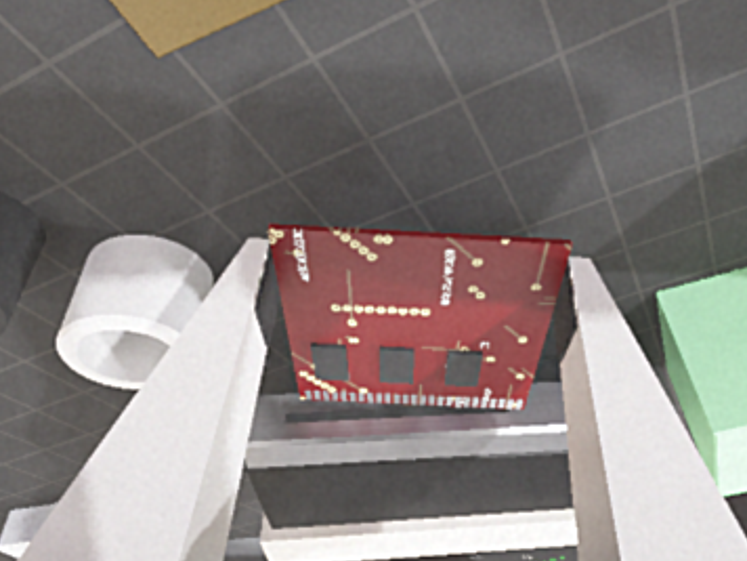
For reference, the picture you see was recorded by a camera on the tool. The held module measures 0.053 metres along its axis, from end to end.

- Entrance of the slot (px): (399, 412)
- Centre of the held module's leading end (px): (412, 401)
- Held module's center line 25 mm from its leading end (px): (416, 334)
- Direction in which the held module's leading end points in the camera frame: [-0.05, 0.69, 0.72]
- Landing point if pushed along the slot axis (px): (412, 408)
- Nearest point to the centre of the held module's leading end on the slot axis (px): (399, 406)
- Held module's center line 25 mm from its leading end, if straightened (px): (416, 340)

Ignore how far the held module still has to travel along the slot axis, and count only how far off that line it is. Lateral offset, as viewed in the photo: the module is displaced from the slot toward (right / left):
Right

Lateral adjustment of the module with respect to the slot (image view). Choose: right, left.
Left

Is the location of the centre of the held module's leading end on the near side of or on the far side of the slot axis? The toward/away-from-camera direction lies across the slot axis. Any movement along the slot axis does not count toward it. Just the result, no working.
Far side

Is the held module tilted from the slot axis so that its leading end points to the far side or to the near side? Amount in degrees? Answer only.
3° to the near side

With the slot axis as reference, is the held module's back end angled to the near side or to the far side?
Far side

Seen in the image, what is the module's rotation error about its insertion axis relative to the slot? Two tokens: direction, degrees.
clockwise 6
